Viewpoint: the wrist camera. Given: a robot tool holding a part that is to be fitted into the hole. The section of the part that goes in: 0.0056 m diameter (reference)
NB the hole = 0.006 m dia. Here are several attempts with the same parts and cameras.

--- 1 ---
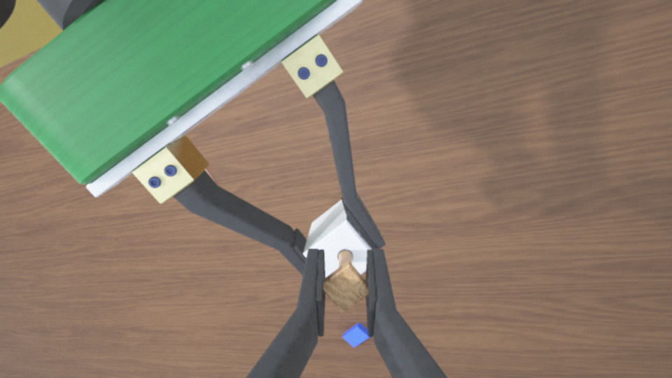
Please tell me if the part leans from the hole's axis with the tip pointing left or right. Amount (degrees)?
0°

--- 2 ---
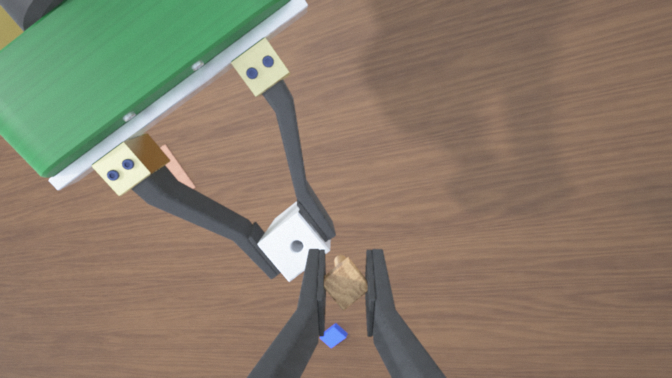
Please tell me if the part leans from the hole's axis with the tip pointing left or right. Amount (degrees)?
2° left

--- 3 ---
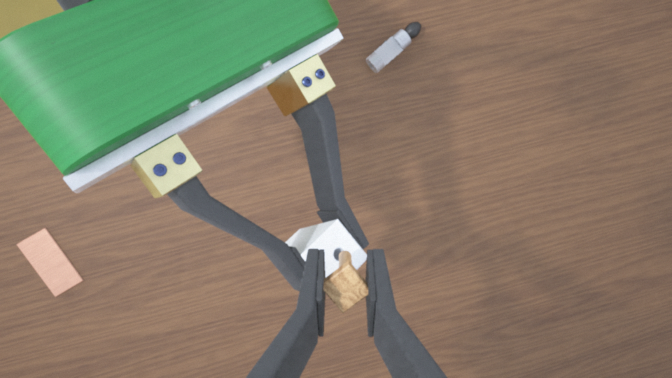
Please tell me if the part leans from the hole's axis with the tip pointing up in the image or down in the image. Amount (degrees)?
19° up

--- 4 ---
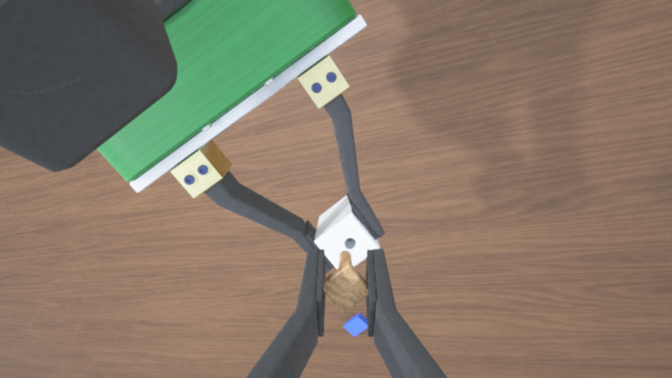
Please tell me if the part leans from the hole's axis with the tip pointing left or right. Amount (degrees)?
0°

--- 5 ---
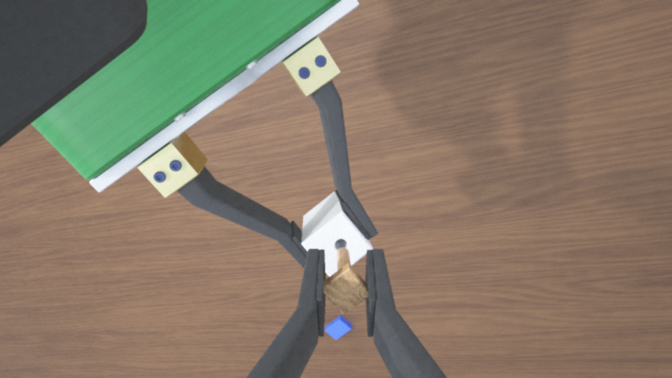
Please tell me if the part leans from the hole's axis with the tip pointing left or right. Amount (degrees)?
3° right

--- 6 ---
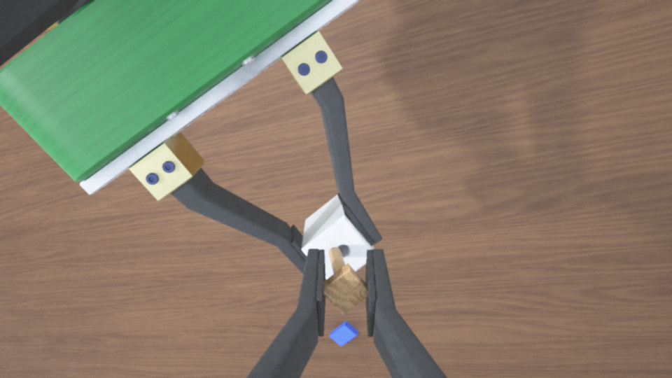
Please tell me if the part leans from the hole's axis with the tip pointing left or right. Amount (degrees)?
4° left

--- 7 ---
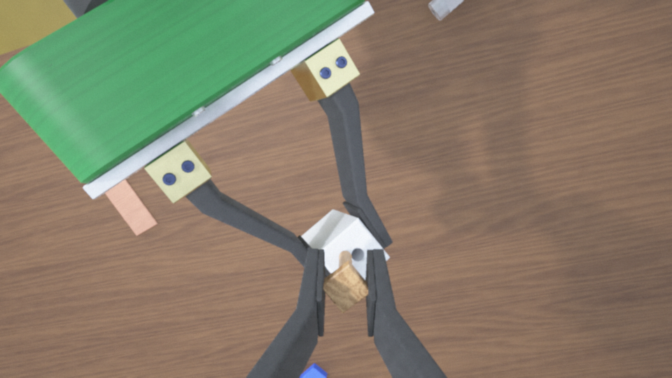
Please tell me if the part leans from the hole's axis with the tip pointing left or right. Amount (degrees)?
13° right
